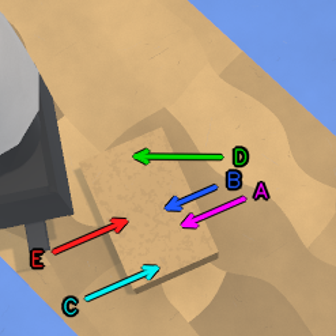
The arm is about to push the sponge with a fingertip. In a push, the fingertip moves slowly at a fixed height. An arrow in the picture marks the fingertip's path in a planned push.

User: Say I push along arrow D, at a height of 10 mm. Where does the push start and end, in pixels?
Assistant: From [221, 157] to [136, 156]

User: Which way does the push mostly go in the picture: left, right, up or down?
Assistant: left

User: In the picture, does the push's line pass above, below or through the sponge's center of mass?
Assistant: Above it

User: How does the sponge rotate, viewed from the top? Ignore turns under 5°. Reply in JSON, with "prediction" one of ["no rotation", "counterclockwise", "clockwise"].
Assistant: {"prediction": "counterclockwise"}
